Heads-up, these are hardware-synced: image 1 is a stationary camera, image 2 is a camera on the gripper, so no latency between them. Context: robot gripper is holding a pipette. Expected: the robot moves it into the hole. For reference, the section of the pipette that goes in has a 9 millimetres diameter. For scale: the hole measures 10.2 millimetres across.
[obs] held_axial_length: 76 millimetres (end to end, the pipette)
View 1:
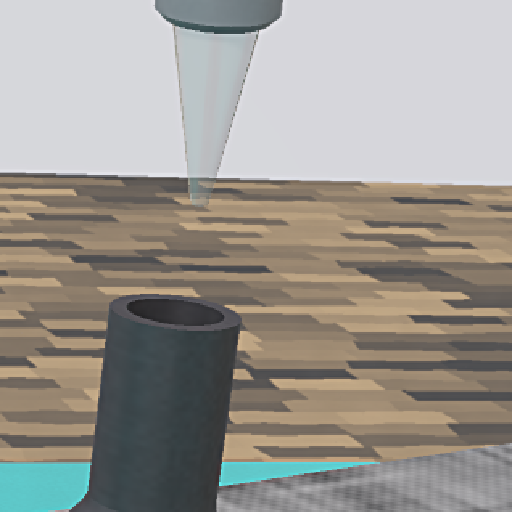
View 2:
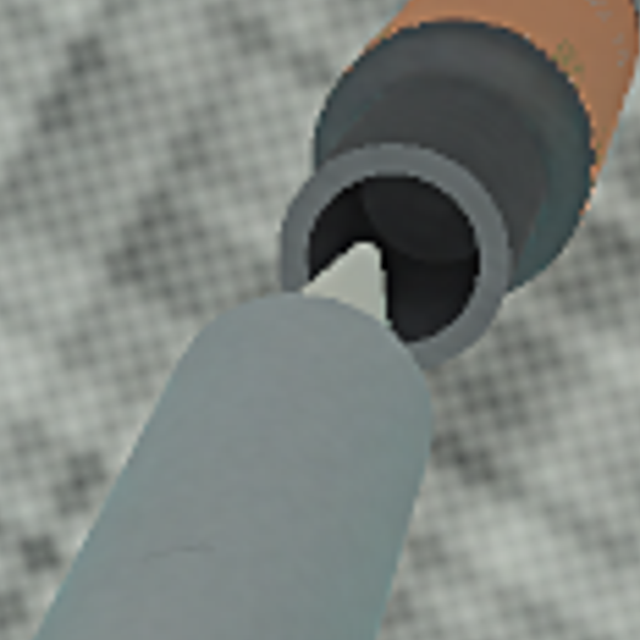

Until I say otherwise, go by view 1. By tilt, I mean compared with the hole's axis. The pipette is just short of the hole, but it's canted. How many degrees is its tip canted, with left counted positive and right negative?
-2°
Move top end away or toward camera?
away
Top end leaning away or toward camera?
toward
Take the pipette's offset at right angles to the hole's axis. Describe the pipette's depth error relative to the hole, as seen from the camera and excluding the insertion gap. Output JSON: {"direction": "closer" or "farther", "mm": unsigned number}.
{"direction": "farther", "mm": 3}
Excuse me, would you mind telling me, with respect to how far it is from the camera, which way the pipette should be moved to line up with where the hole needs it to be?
Nearer the camera
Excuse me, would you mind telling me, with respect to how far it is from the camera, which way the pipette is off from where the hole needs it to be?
Too far from the camera
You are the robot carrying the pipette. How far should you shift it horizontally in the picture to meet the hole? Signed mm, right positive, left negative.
-1 mm
